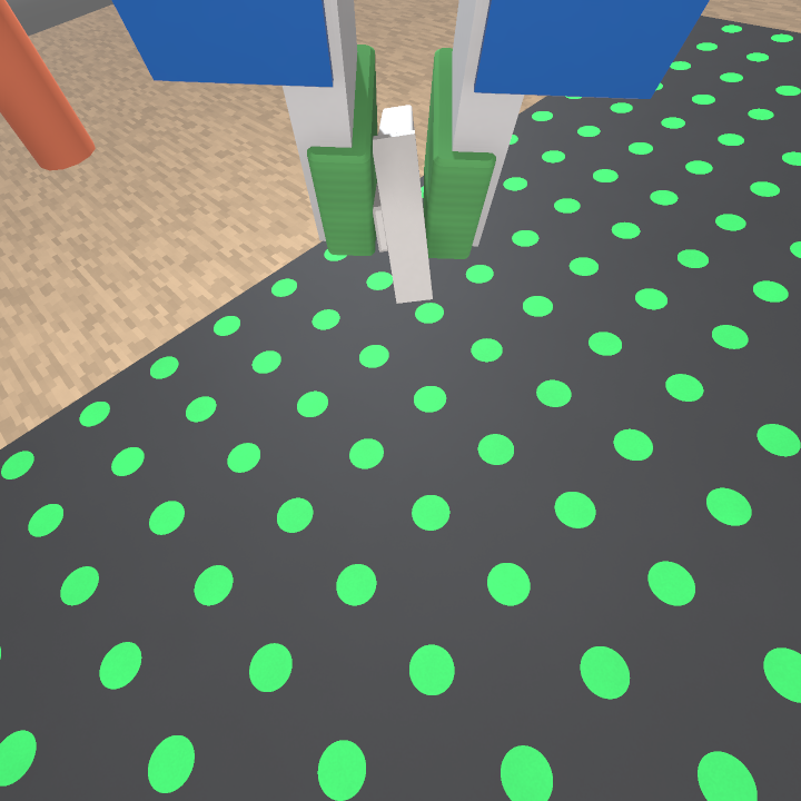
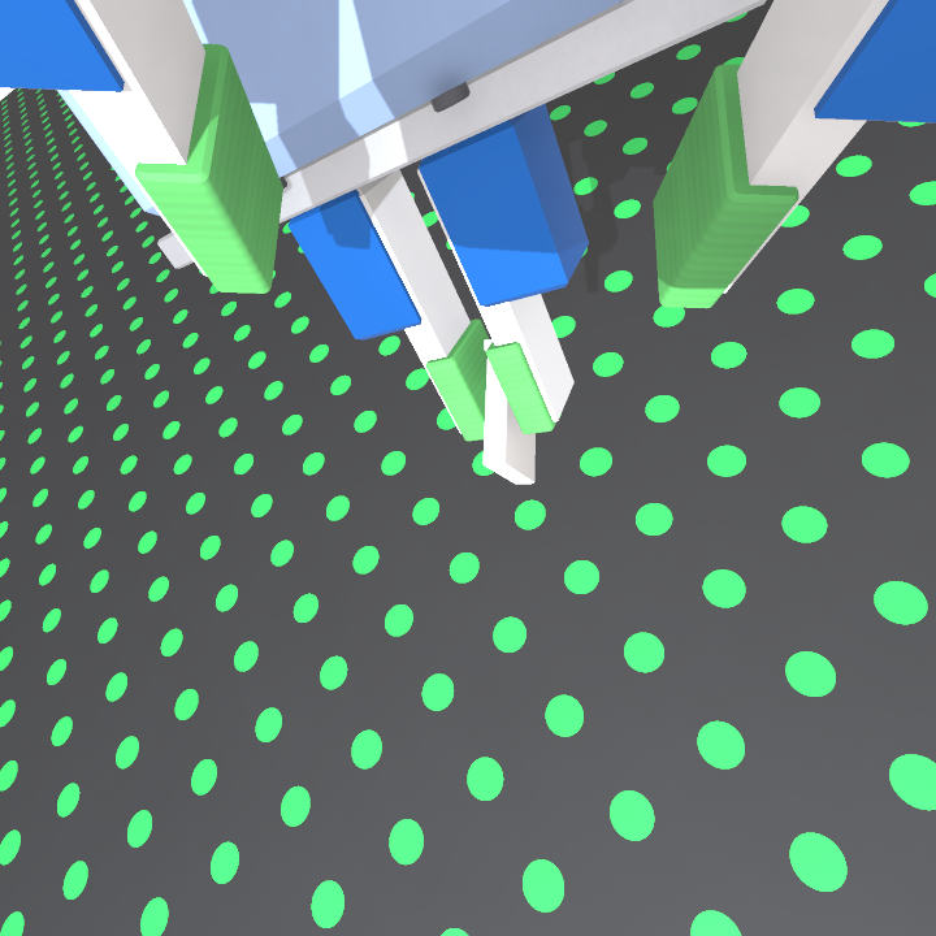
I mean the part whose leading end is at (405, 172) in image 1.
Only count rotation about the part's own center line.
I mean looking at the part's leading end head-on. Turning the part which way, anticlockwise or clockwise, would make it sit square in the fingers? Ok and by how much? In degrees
anticlockwise, 10°
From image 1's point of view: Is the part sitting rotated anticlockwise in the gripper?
yes
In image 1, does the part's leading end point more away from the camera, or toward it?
away
